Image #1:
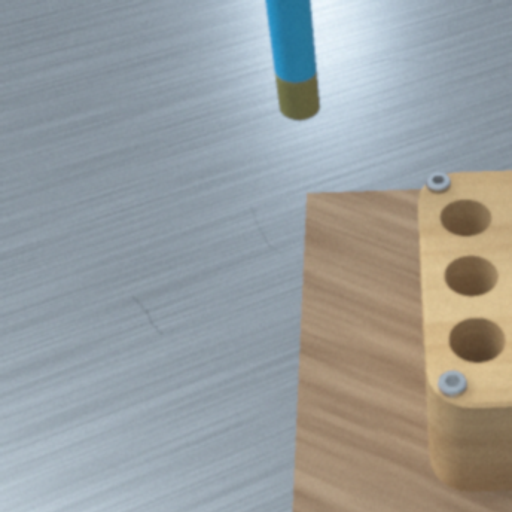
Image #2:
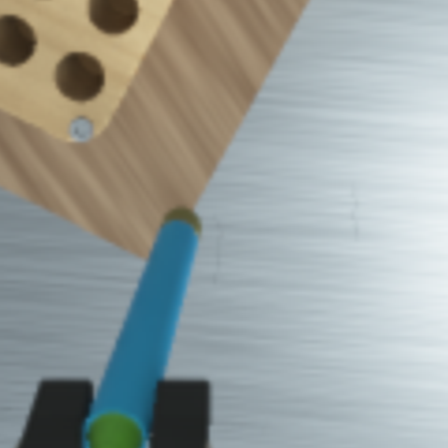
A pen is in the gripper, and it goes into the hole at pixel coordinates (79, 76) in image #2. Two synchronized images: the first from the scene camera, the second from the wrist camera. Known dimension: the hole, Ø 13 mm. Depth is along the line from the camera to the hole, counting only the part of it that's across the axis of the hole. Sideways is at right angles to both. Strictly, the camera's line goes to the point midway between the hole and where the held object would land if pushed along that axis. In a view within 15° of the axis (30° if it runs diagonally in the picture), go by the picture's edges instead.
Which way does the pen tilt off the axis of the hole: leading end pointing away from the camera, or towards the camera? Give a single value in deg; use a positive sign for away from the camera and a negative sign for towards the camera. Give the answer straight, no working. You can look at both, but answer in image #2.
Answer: 1
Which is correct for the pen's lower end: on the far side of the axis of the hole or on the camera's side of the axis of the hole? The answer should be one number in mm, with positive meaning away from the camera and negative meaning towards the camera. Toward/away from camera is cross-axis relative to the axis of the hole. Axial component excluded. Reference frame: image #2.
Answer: 18.1
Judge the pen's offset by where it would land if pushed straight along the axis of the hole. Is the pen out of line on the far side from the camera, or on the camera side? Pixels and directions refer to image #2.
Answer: On the far side from the camera, 18.1 mm.
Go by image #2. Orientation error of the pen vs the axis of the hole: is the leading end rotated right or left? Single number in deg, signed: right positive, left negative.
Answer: 2
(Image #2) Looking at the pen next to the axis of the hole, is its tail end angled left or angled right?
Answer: Left
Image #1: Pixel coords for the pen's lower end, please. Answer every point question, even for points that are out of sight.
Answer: (300, 110)
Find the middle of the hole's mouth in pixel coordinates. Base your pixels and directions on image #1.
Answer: (465, 217)
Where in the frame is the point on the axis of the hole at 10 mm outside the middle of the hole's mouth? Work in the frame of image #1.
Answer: (466, 188)
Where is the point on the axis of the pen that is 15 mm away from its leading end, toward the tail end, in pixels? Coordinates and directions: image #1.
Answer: (294, 57)
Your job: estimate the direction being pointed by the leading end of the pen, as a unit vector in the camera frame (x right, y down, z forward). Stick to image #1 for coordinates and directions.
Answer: [-0.07, 0.58, 0.81]
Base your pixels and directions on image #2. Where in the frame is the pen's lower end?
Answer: (182, 225)
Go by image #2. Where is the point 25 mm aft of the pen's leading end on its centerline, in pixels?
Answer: (171, 258)
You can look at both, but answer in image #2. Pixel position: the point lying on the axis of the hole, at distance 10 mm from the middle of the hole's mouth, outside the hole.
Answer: (73, 84)
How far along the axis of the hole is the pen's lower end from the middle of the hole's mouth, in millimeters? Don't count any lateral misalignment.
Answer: 22.5 mm
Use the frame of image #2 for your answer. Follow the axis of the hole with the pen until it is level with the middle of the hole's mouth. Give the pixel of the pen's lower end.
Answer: (187, 197)
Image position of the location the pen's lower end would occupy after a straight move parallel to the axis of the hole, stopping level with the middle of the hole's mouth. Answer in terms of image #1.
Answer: (311, 180)
